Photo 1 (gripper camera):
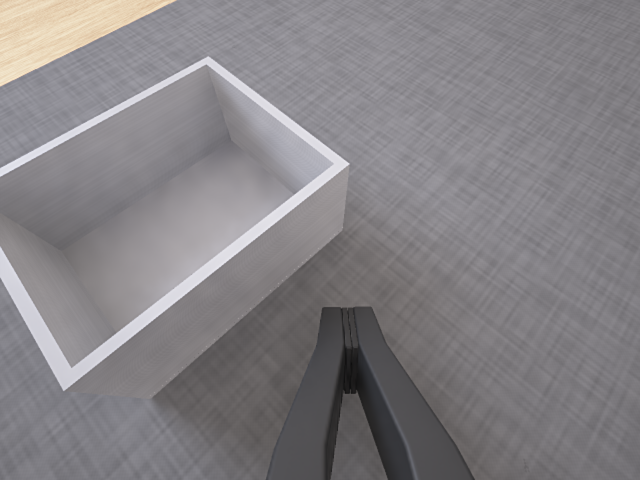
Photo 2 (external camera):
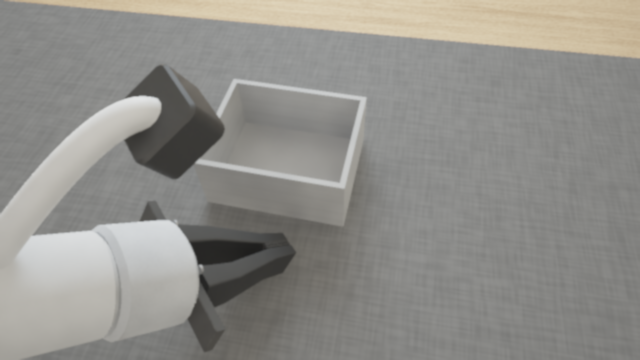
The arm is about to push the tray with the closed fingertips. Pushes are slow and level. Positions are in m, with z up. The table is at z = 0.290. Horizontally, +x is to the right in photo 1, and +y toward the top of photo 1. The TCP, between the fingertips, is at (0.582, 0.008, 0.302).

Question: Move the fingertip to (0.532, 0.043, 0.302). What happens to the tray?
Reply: It slides along with almost no turn.
